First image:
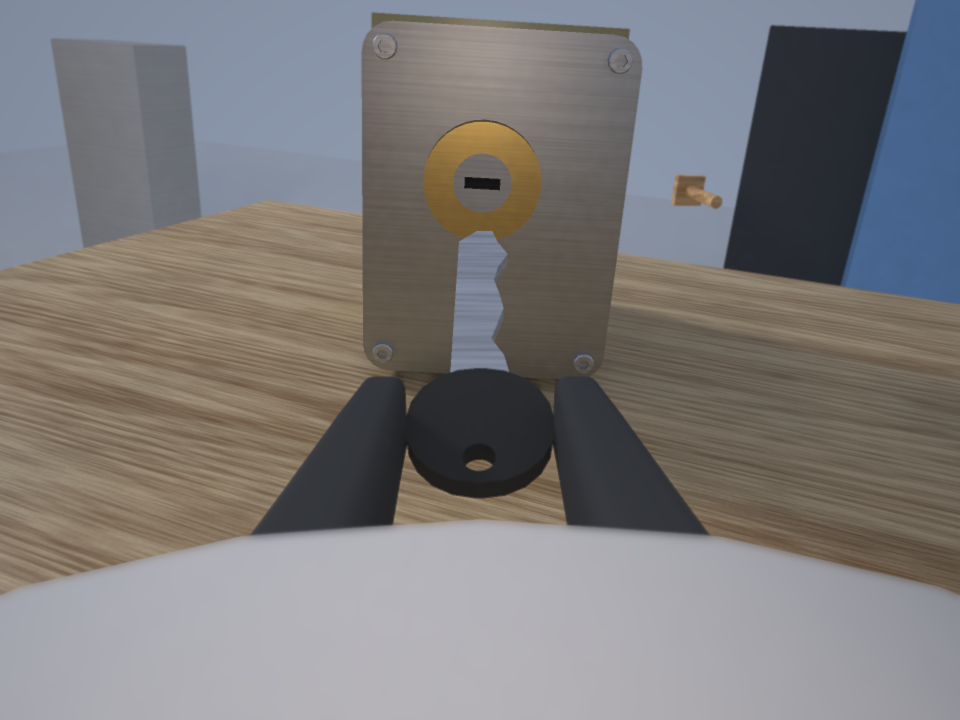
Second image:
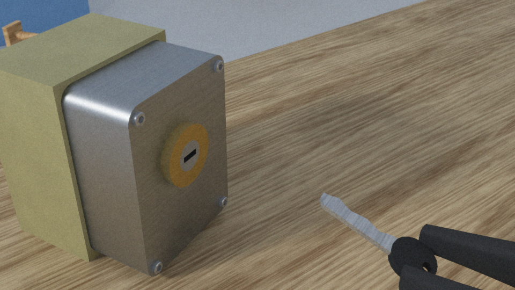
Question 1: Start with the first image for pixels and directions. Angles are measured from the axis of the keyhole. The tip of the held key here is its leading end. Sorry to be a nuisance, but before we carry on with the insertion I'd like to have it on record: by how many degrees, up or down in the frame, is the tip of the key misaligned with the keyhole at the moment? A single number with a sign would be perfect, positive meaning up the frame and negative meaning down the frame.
+22°

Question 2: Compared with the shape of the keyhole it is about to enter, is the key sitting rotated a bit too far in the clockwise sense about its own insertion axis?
No

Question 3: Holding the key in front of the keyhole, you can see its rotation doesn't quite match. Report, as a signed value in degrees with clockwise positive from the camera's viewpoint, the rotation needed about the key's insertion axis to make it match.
+3 degrees

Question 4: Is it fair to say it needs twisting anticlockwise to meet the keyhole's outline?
No

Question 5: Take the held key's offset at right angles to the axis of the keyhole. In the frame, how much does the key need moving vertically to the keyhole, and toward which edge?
2 mm, toward the bottom edge

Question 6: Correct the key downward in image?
Yes

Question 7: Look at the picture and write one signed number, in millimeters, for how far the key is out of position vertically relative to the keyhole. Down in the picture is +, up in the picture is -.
-2 mm
